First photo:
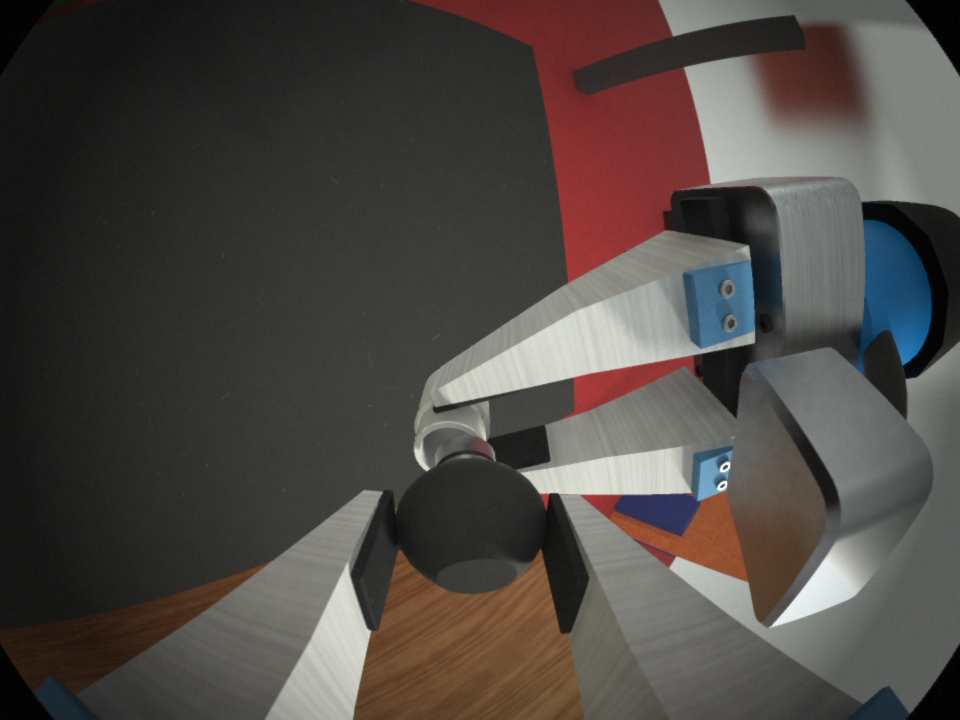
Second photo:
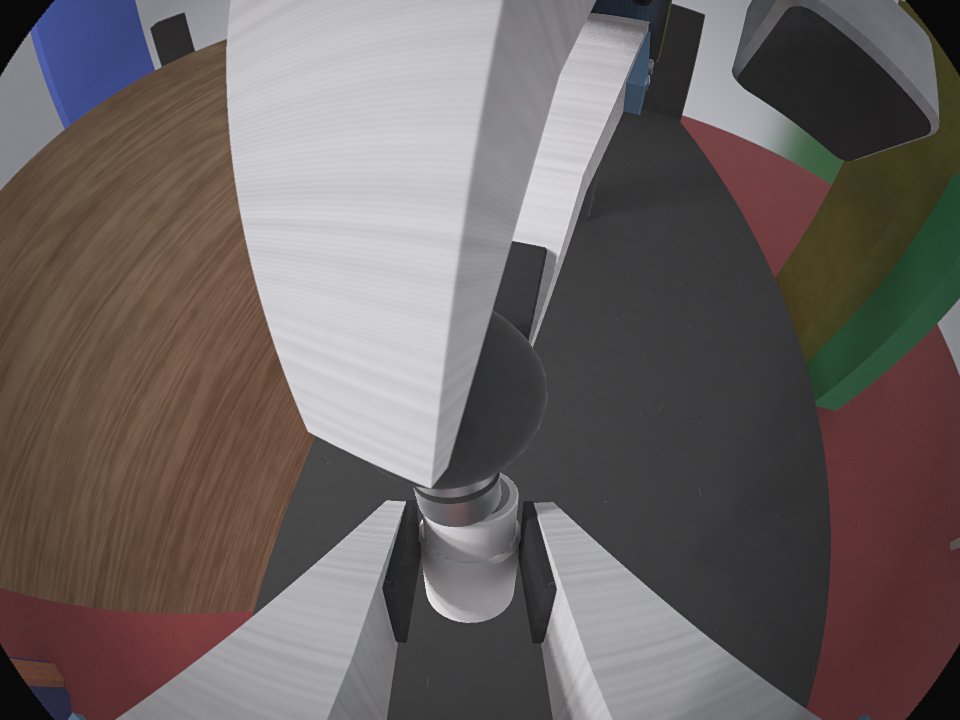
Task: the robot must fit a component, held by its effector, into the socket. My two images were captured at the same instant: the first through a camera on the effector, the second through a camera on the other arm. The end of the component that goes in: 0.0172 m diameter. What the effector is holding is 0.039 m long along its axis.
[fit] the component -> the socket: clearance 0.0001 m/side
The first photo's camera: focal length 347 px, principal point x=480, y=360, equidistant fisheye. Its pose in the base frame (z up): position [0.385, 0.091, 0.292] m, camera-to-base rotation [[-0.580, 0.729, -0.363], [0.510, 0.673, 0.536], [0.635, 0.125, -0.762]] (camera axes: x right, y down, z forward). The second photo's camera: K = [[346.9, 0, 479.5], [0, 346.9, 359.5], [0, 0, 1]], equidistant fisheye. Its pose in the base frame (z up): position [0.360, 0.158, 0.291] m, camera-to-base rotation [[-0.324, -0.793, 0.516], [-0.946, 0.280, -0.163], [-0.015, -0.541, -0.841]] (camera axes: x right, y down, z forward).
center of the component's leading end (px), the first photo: x=464, y=456
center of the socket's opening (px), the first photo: x=449, y=452
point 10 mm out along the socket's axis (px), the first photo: x=447, y=475
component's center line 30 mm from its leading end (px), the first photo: x=473, y=545
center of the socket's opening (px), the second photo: x=469, y=491
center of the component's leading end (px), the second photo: x=459, y=498
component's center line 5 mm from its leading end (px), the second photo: x=456, y=480
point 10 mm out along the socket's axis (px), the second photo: x=469, y=453
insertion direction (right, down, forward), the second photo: [-0.01, 0.96, 0.29]
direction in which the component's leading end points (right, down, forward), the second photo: [0.10, 0.94, 0.34]
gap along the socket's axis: 1 mm
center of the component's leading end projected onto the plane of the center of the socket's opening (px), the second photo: x=459, y=502
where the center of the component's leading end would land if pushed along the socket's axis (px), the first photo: x=464, y=454
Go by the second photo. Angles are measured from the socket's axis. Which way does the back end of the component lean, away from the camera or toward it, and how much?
Toward the camera, 3.0 degrees.
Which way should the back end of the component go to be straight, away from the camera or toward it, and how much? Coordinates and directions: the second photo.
Away from the camera, 3.0 degrees.
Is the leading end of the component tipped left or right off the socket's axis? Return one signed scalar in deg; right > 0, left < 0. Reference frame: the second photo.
6.4
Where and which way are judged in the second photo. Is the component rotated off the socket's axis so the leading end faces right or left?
right
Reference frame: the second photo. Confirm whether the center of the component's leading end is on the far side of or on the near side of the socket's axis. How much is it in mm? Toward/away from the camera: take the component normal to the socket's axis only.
near side, 4 mm
